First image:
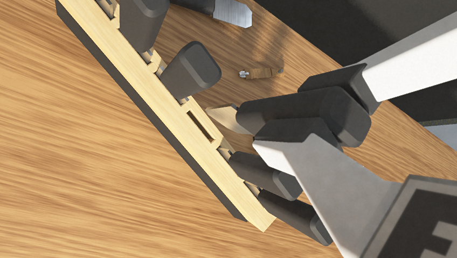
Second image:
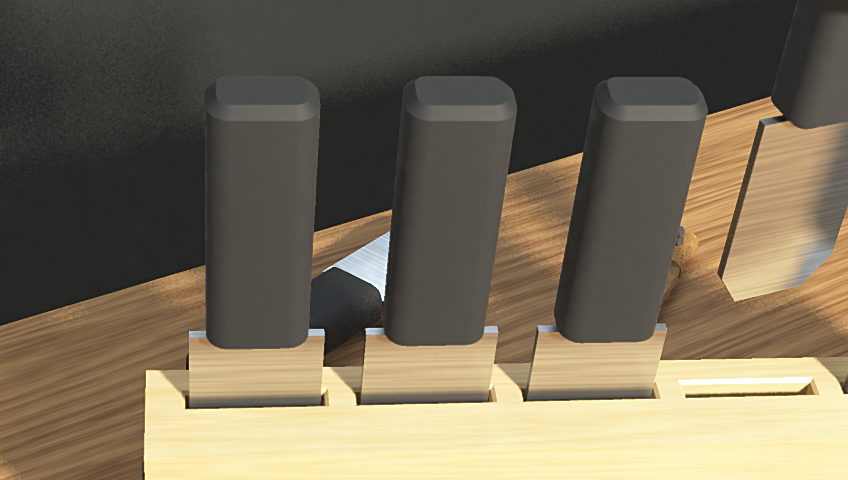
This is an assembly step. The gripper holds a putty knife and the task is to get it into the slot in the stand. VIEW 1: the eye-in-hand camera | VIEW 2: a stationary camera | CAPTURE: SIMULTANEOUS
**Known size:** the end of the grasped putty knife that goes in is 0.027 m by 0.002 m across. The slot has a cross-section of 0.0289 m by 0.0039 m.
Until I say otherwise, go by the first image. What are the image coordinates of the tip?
[218, 120]
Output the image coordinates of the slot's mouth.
[201, 126]
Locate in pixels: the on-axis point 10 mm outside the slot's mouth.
[205, 126]
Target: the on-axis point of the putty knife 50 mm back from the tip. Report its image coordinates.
[255, 120]
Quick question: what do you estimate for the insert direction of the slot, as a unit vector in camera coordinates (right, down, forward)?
[-0.38, -0.02, 0.92]
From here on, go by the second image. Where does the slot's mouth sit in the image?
[749, 387]
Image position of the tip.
[766, 292]
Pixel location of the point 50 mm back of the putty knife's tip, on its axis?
[825, 98]
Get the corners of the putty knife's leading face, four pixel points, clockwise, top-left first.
[732, 298], [797, 282], [799, 285], [734, 301]
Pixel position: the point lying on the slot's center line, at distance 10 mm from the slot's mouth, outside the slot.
[759, 354]
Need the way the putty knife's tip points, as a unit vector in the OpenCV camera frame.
[-0.09, 0.76, 0.65]
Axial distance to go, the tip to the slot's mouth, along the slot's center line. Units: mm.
22.1 mm
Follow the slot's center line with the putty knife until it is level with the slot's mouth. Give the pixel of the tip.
[744, 365]
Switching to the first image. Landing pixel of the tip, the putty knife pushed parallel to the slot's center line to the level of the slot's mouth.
[208, 121]
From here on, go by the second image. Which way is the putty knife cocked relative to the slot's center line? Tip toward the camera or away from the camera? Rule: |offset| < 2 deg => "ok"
ok
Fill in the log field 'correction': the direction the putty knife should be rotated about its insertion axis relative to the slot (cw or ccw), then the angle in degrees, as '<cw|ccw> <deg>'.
cw 17
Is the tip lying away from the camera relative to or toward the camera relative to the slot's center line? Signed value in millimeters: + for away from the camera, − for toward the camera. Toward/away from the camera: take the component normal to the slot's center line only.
6.1
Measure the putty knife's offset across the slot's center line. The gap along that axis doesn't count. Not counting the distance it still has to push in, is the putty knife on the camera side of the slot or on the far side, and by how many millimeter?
On the far side, 6.1 mm.
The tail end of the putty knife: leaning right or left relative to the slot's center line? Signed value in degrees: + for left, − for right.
0
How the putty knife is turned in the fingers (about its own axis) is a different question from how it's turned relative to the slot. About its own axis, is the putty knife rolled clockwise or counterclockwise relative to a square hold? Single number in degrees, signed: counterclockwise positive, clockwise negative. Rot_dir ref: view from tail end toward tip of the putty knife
15
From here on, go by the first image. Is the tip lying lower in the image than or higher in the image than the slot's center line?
higher
